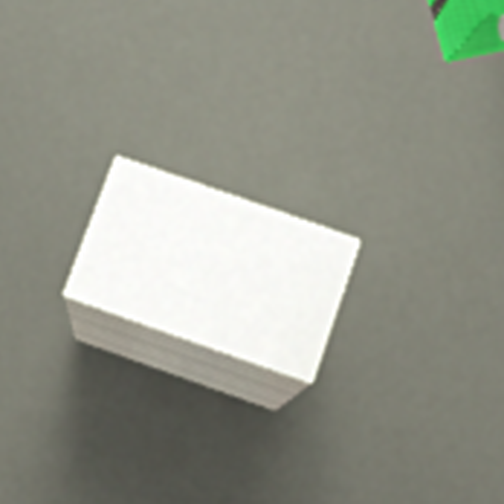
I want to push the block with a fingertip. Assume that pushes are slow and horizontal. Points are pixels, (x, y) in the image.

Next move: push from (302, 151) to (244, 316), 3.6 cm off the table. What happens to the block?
It slides, and turns clockwise by about 50° (seen from above).
